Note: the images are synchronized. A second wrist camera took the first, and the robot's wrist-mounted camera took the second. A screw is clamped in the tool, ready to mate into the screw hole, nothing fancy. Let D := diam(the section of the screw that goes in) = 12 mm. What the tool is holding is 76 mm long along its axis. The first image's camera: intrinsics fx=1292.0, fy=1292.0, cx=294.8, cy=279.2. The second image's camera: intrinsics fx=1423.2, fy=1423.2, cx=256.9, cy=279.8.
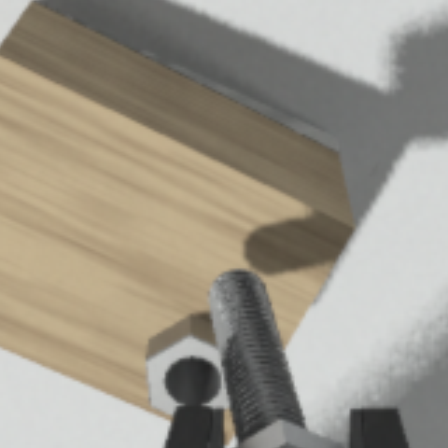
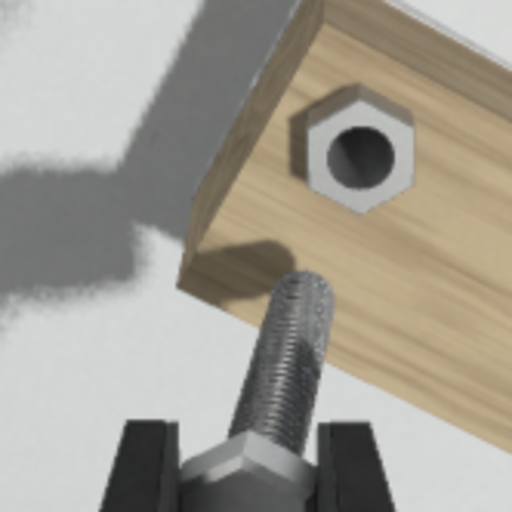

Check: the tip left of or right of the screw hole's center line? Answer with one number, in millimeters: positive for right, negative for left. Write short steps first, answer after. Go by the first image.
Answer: Tip at (237, 294), screw hole at (193, 381)
Gap along the axis ≈ 8.2 mm
Pushed straight in, it lands at (237, 277)
Its miss has a component of 40.4 px right
Scale that way ≈ 4.78 px/mm
Offset = 40.4 / 4.78 = 8.5 mm
So: 8.5

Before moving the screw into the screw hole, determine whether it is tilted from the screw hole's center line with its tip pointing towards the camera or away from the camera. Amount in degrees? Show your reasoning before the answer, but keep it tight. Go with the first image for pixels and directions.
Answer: If it were straight, the screw would be seen about 25° from end-on
It's seen about 25° from end-on
Its back end leans 25 - 25 = 0°
So: 0°

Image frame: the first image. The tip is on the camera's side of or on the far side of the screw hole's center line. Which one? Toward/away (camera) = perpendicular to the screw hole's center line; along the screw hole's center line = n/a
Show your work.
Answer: The first image: tip at (237, 294), screw hole at (193, 381)
The second image: tip at (303, 298), screw hole at (360, 158)
Let g be the gap along the axis, d the offset away from the first image's camera, and s the offset to the right in the first image
s ≈ 8.5 mm
In the first image it looks -18.0 mm out along the axis: 0.48 g + 0.88 d - 0.03 s = -18.0
In the second image it looks 24.2 mm out along the axis: 0.33 g - 0.93 d - 0.17 s = 24.2
Solving: g = 8.2 mm, d = -24.7 mm
So: camera's side

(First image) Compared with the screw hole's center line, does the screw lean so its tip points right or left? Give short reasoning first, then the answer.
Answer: Tip at (237, 294)
50 mm back along its center line: (268, 420)
If it were straight, that would be at (237, 420)
The difference has a component of 31.1 px right
At about 6.05 px/mm, that's 31.1 / 6.05 = 5.1 mm
Its back end leans asin(5.1 / 50) = 6° that way, so its tip points left
So: left

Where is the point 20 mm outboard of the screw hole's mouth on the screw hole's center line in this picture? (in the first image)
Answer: (189, 429)

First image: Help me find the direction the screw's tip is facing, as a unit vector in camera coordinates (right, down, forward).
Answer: [-0.14, -0.41, 0.90]

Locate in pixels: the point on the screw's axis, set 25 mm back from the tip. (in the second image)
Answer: (287, 359)

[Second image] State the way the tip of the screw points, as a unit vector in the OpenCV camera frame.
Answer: [0.14, -0.39, 0.91]

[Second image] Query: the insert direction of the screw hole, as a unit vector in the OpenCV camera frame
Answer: [0.03, -0.40, 0.91]

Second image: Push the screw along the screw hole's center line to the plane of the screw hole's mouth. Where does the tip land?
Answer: (304, 280)

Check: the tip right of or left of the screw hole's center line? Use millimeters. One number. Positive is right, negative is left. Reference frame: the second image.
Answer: -11.3

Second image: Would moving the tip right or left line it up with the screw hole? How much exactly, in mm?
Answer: 11.3 mm right

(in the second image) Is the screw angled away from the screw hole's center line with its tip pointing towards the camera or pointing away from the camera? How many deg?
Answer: 1° away

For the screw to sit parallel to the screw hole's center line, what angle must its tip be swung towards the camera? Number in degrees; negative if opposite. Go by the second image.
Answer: 1

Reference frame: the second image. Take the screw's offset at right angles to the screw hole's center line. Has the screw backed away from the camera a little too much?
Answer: Yes
